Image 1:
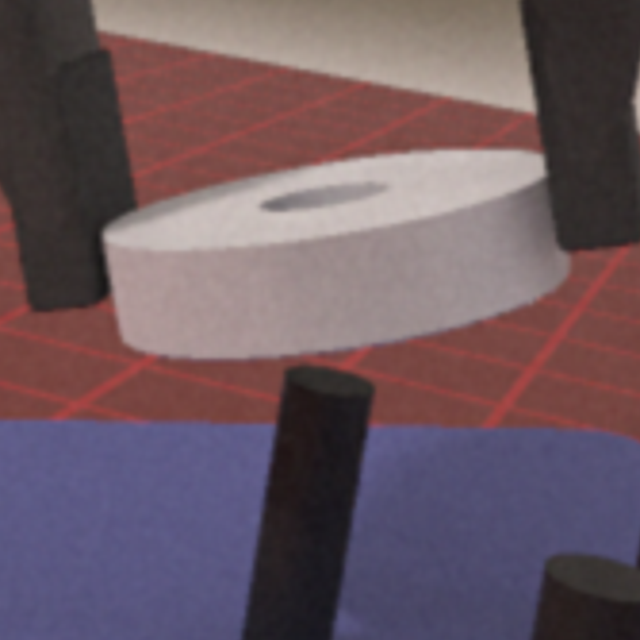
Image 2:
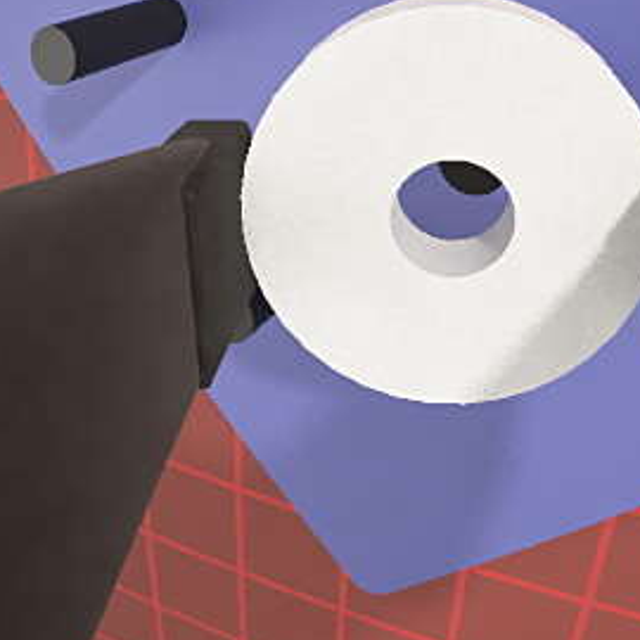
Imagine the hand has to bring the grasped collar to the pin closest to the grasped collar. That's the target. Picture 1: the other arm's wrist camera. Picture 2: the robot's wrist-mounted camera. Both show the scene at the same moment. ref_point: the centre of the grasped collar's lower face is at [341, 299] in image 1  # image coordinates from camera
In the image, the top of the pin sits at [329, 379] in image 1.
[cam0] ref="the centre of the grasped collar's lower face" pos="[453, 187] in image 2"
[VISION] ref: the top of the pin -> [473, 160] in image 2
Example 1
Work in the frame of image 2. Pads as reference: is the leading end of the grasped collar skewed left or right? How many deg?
0°
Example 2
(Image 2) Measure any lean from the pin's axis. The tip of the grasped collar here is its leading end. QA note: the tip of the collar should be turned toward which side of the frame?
Right
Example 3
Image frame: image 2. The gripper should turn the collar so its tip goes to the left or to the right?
So the tip goes to the right.
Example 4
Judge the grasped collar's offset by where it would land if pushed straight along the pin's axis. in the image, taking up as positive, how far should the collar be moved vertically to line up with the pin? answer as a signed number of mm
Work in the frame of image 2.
+1 mm
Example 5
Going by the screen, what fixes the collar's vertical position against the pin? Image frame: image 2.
Bring it higher
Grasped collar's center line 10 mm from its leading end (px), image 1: [325, 204]
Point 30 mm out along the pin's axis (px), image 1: [376, 95]
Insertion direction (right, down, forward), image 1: [-0.13, 0.98, 0.18]
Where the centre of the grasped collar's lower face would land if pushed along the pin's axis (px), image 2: [474, 166]
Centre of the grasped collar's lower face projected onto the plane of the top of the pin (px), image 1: [328, 377]
